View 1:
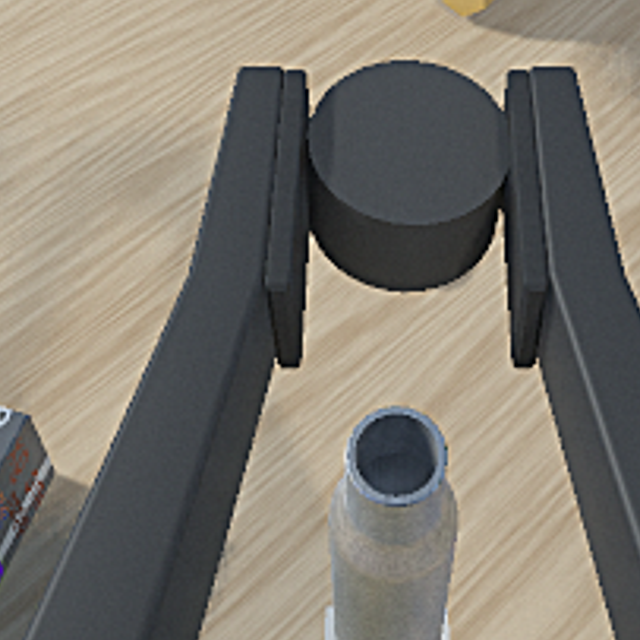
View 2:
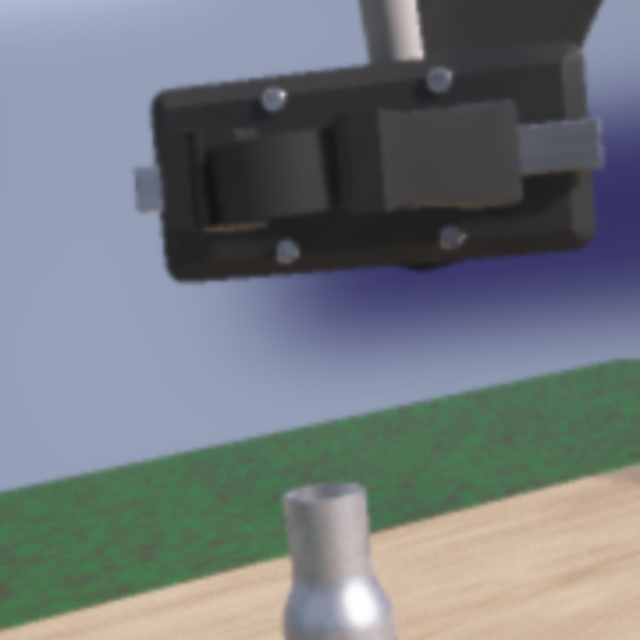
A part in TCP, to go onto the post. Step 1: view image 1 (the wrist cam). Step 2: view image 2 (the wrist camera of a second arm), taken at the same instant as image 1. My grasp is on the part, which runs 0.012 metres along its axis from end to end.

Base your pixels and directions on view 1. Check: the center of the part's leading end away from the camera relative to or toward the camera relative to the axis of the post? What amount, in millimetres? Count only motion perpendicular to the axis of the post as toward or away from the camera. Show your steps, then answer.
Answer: View 1: bottom at (402, 209), post at (396, 454)
View 2: bottom at (285, 216), post at (323, 491)
Let g be the gap along the axis, d the offset away from view 1's camera, and s the offset to the right in view 1
s ≈ -0.5 mm
In view 1 it looks 22.9 mm out along the axis: 0.39 g + 0.92 d = 22.9
In view 2 it looks 40.7 mm out along the axis: 0.98 g - 0.2 d + 0.05 s = 40.7
Solving: g = 42.9 mm, d = 6.7 mm
So: Away, 6.7 mm

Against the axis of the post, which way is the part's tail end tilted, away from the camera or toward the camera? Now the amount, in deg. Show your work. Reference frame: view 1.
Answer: Bottom at (402, 209)
10 mm back along its center line: (409, 148)
If it were straight, that would be at (405, 148)
The difference has a component of 0.3 px away from the camera
At about 8.61 px/mm, that's 0.3 / 8.61 = 0.0 mm
Its tail end leans asin(0.0 / 10) = 0° that way
So: 0°

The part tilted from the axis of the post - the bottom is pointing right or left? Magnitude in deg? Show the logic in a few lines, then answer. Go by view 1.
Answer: Bottom at (402, 209)
10 mm back along its center line: (409, 148)
If it were straight, that would be at (405, 148)
The difference has a component of 4.4 px right
At about 10.65 px/mm, that's 4.4 / 10.65 = 0.4 mm
Its tail end leans asin(0.4 / 10) = 2° that way, so its bottom points left
So: Left, 2°
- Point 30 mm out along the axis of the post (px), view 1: (402, 333)
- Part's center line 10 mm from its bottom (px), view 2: (274, 149)
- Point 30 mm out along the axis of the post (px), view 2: (301, 299)
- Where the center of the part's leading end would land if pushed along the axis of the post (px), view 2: (318, 500)
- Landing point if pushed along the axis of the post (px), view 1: (394, 403)

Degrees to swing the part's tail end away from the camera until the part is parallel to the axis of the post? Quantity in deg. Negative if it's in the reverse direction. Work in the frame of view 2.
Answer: 0
